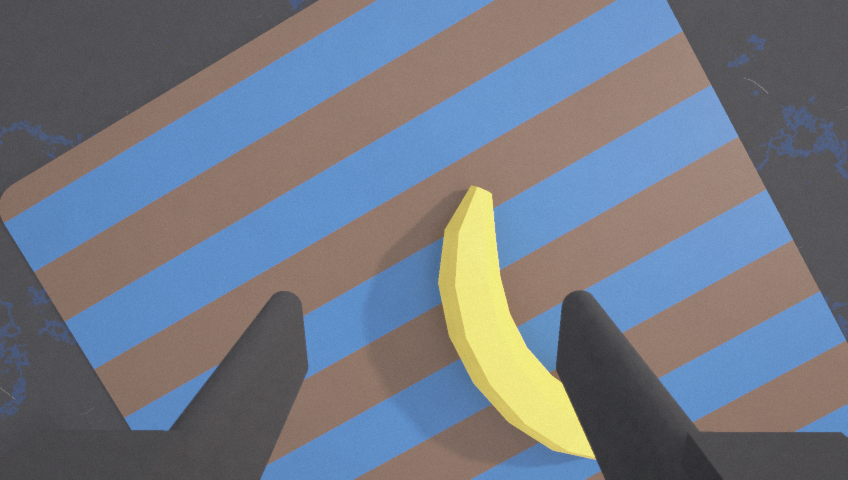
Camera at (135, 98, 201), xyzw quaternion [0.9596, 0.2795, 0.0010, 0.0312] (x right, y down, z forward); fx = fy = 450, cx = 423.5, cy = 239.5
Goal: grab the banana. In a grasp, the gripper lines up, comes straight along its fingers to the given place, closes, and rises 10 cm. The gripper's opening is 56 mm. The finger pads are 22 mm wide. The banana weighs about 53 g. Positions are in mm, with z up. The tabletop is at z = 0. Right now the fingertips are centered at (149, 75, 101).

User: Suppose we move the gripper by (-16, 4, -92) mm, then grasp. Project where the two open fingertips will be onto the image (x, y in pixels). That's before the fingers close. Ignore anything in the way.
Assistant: (339, 248) and (470, 248)

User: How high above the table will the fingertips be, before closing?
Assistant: 9 mm

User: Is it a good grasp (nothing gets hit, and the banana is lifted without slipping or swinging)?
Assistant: No.
